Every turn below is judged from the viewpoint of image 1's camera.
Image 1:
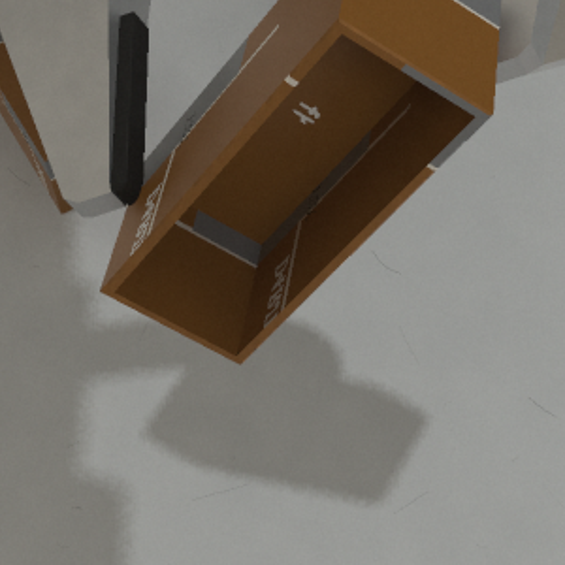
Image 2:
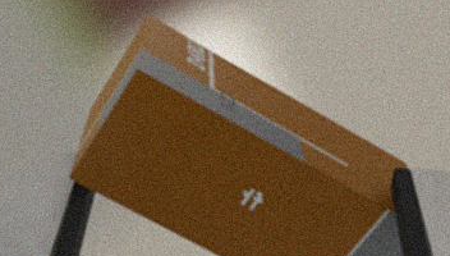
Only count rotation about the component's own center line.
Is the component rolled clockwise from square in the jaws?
no
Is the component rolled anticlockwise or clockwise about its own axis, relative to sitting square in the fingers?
anticlockwise
